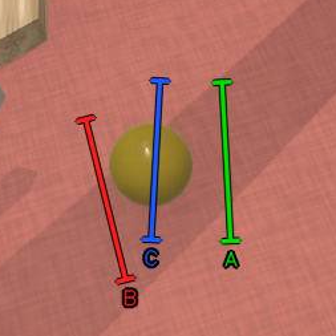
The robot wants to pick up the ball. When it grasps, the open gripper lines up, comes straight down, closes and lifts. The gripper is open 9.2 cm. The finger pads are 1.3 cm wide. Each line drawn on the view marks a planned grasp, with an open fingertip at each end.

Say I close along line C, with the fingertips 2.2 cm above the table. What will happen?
It's held firmly, and lifts cleanly.
